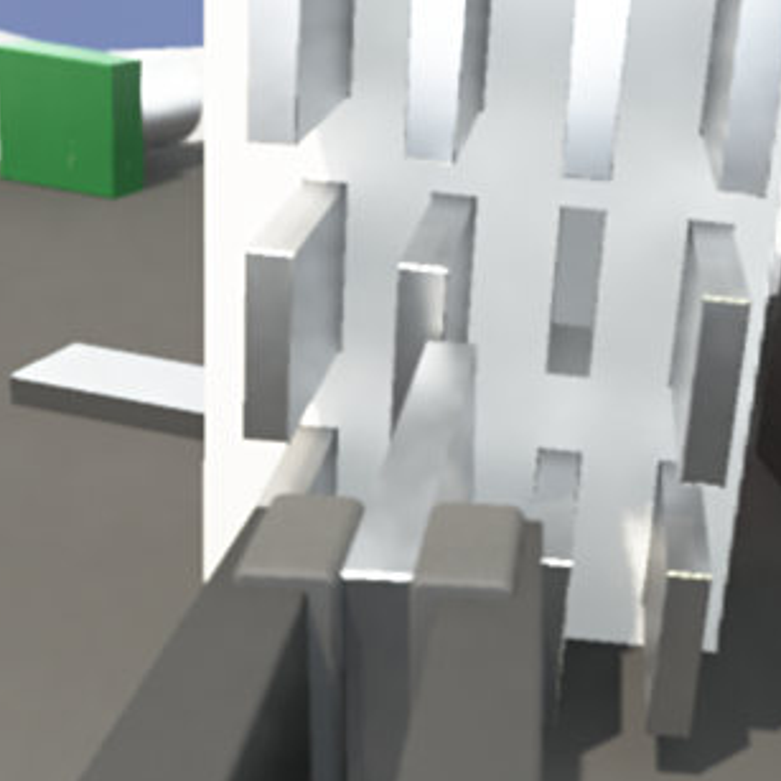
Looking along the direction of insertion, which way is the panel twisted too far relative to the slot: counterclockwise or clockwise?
counterclockwise

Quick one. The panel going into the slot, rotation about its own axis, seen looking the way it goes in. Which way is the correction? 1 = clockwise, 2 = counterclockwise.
1

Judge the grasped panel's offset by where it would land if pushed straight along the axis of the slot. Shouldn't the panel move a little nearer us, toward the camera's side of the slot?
Yes

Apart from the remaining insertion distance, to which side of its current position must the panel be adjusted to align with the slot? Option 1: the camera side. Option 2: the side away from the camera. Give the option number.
1

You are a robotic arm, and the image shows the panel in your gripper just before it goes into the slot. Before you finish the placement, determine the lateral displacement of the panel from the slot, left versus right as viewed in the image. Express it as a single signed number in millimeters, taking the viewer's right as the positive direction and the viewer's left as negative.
-12 mm
